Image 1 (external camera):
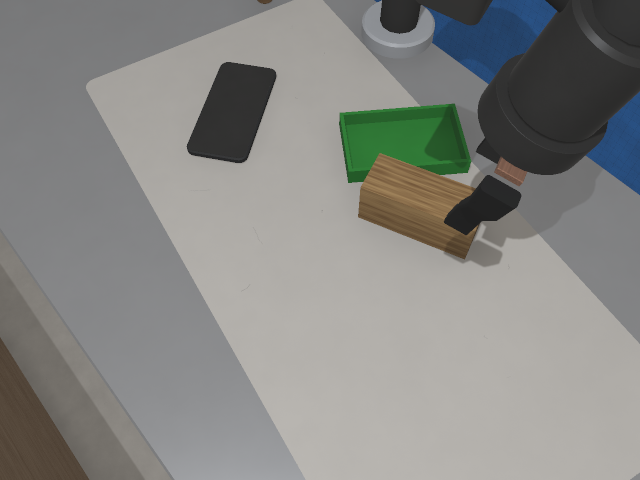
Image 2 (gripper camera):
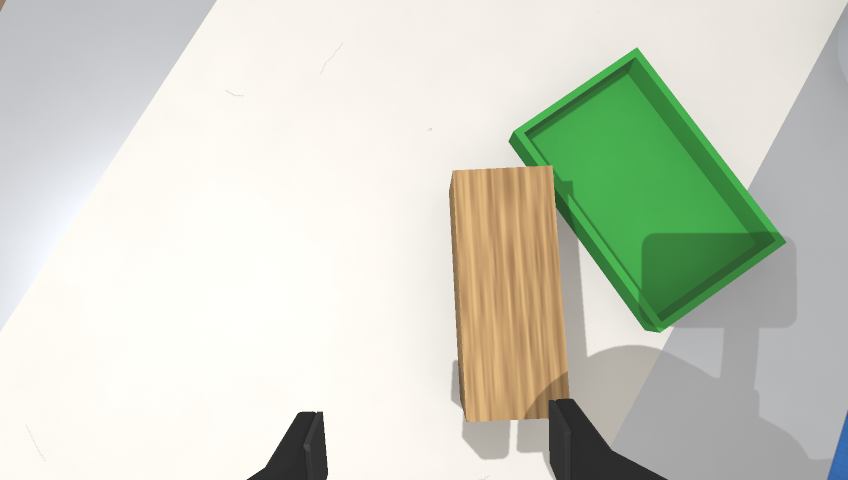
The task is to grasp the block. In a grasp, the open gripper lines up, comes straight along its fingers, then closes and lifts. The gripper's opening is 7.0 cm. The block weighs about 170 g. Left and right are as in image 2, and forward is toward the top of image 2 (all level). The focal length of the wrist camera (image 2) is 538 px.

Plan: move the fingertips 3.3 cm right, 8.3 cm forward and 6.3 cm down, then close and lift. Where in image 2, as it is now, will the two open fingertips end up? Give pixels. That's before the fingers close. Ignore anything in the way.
[430, 211] and [587, 203]

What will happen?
The fingers miss it, and close on air.
